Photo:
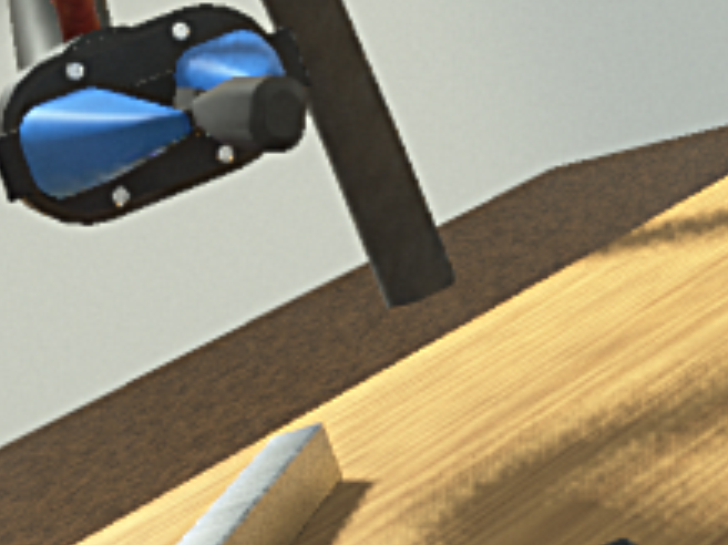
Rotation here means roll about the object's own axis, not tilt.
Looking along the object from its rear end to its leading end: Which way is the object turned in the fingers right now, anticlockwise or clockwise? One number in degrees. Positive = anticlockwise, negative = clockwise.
26.9
